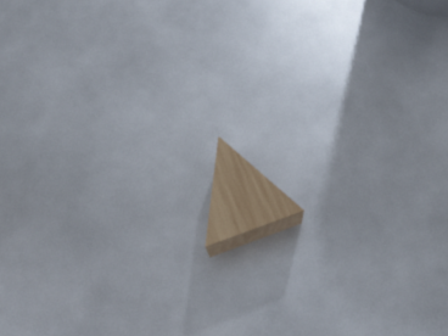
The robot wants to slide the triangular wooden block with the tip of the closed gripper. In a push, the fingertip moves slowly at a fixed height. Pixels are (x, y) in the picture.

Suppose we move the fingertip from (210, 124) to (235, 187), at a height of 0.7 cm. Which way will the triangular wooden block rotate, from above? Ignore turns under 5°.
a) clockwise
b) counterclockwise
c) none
c
